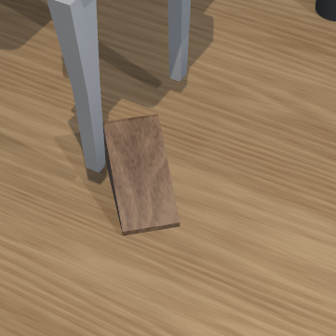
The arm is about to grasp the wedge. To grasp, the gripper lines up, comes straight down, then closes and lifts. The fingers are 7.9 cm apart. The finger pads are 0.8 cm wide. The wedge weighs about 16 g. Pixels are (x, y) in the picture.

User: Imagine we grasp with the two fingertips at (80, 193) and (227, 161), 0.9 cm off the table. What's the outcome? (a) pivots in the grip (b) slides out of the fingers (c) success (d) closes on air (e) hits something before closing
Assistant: c
